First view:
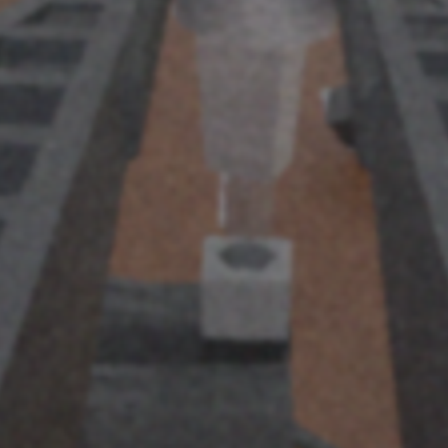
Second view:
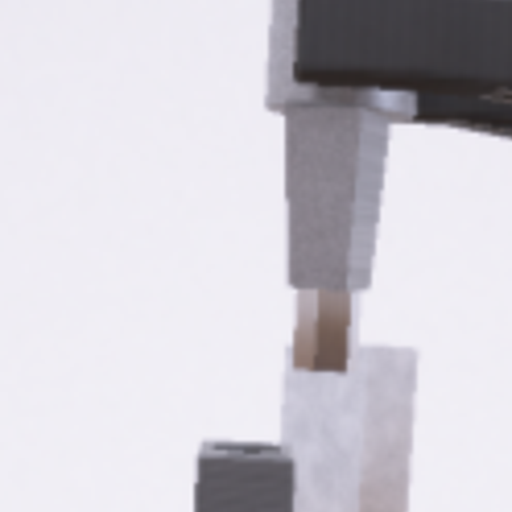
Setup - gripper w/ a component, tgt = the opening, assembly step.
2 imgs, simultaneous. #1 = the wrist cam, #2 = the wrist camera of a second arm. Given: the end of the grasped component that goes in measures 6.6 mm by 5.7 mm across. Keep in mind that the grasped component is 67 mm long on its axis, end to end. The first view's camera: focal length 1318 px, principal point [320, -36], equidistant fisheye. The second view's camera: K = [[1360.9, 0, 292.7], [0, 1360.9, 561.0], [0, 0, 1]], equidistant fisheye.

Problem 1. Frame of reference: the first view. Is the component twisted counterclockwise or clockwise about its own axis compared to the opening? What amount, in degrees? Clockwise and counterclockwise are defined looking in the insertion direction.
Clockwise, 21 deg
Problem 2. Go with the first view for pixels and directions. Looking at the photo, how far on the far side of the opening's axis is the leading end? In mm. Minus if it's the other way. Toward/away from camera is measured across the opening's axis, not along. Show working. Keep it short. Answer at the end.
The first view: leading end at [246, 226], opening at [246, 255]
The second view: leading end at [324, 369], opening at [246, 448]
Let g be the gap along the axis, d the offset away from the first view's camera, and s the offset to the right in the first view
s ≈ -0.1 mm
In the first view it looks 3.4 mm out along the axis: 0.86 g + 0.51 d = 3.4
In the second view it looks 7.3 mm across the axis (right is positive): -1.0 d = 7.3
Solving: g = 8.3 mm, d = -7.3 mm
Answer: -7.3
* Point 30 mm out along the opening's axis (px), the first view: [254, 28]
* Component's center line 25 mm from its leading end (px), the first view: [253, 24]
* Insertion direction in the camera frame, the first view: [-0.05, 0.95, 0.31]
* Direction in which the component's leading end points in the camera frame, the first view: [-0.05, 0.95, 0.31]
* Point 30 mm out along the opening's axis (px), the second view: [263, 146]
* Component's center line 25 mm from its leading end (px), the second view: [339, 118]
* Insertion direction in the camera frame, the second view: [-0.06, 0.97, 0.22]
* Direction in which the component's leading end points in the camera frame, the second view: [-0.06, 0.97, 0.22]
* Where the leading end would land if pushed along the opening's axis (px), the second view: [319, 452]
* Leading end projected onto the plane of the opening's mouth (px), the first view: [244, 286]
